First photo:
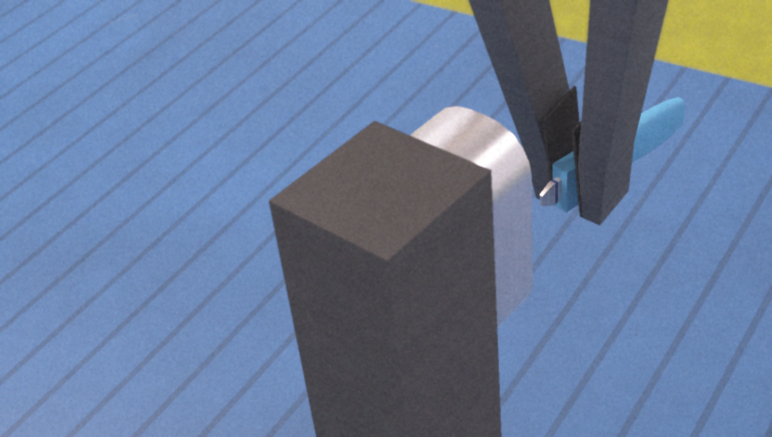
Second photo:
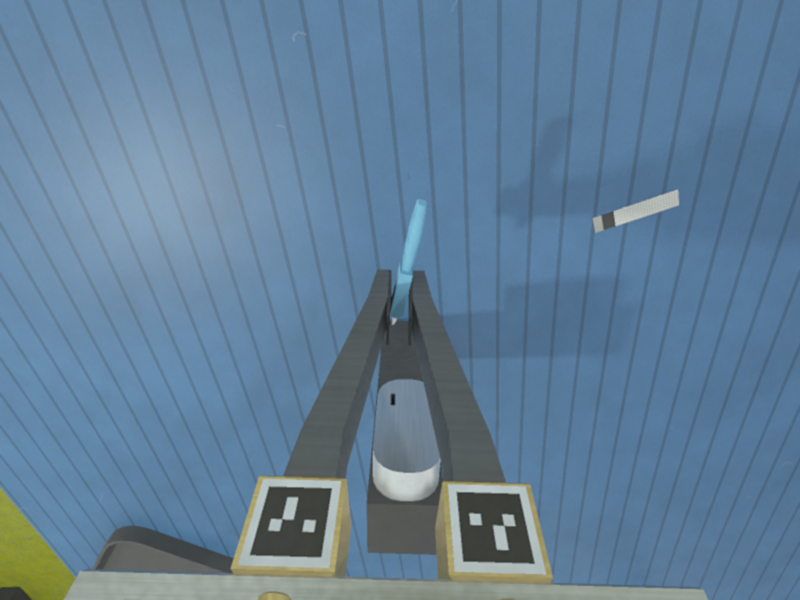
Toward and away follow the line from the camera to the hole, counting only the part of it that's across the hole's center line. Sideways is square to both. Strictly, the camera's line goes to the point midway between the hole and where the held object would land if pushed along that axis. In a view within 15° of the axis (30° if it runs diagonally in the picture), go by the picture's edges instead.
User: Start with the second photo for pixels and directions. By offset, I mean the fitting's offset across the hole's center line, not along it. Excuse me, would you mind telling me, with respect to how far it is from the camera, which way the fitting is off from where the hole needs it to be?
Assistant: Too far from the camera
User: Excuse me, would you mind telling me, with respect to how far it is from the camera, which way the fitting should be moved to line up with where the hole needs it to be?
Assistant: Nearer the camera
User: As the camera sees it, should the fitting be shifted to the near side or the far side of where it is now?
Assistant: the near side
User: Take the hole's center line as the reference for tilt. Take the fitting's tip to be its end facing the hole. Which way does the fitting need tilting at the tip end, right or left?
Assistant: Right
